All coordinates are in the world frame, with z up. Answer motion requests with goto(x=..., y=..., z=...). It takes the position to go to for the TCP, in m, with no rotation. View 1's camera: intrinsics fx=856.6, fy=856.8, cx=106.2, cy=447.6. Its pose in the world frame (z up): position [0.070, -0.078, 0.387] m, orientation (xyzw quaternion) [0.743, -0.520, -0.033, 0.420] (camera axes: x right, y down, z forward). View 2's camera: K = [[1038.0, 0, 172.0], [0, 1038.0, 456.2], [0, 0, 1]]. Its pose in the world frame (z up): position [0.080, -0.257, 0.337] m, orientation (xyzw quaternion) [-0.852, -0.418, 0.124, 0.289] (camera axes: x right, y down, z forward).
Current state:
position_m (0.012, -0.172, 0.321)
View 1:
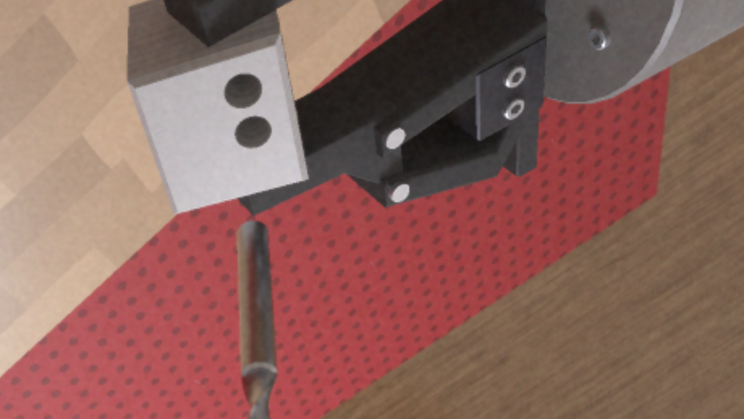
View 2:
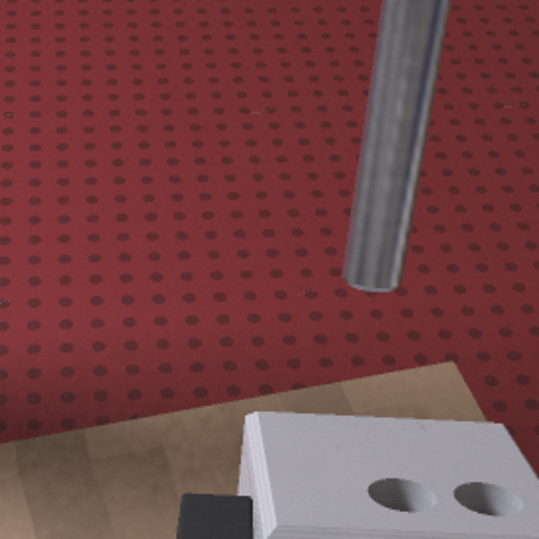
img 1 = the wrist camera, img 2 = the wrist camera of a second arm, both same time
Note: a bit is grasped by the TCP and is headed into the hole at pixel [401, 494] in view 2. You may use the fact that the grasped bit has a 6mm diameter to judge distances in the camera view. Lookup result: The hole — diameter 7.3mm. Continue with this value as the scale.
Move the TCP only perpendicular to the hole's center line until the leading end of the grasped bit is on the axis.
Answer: goto(x=0.018, y=-0.169, z=0.322)
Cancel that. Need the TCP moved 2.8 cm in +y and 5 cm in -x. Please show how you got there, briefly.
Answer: Now at (0.012, -0.172, 0.321)
Move by (-0.050, 0.028, 0.000)
x: 0.012 - 0.050 = -0.038
y: -0.172 + 0.028 = -0.144
z: 0.321 + 0.000 = 0.321
Final answer: goto(x=-0.038, y=-0.144, z=0.321)
